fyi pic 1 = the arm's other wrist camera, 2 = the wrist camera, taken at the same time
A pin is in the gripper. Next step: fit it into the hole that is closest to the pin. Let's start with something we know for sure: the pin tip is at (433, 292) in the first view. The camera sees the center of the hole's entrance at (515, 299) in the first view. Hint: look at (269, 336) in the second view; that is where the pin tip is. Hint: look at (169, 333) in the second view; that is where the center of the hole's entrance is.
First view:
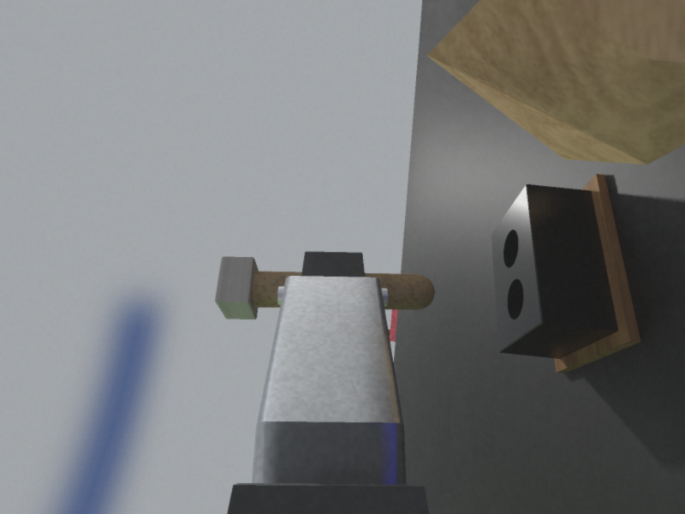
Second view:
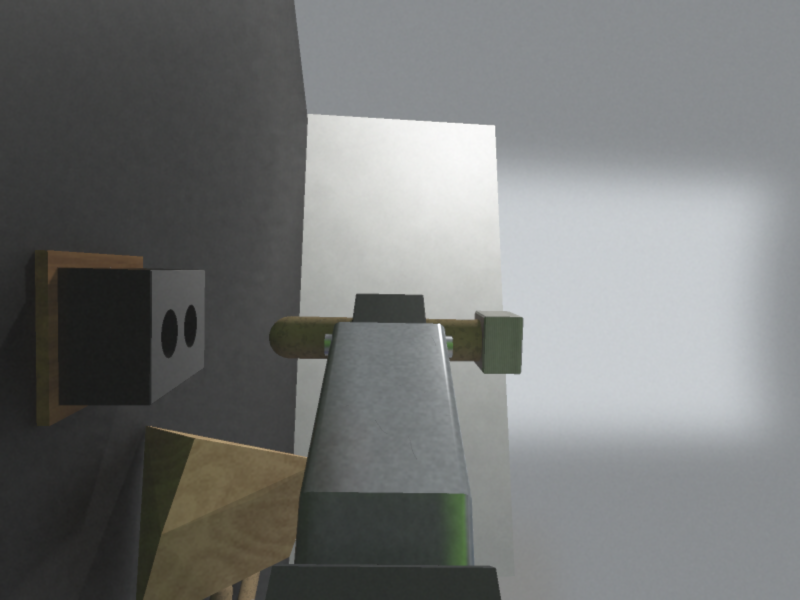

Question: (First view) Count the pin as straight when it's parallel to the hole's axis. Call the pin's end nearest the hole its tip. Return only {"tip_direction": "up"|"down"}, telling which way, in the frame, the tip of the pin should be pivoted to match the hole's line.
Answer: {"tip_direction": "down"}
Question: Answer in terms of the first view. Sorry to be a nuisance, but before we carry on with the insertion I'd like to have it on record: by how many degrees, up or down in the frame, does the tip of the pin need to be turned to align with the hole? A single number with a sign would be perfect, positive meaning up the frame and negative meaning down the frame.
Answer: -5°
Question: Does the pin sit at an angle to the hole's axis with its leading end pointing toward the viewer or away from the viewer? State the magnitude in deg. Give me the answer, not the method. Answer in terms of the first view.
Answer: 2° away
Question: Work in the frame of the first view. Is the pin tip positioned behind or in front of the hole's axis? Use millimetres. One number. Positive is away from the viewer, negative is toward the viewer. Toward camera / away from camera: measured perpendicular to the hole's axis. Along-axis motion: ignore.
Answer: -0.7
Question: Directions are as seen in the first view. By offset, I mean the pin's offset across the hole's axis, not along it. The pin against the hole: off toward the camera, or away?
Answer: toward the camera
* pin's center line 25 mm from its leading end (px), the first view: (364, 290)
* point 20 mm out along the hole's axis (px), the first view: (459, 293)
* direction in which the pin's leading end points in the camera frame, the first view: [1.00, 0.02, 0.02]
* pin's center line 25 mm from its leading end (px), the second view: (351, 338)
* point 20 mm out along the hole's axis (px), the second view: (238, 334)
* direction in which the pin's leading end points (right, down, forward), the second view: [-1.00, -0.02, -0.02]
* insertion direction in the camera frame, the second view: [-0.99, -0.02, -0.11]
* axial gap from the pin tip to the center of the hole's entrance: 29.4 mm
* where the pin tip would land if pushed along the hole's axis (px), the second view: (168, 335)
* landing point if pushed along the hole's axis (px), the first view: (515, 300)
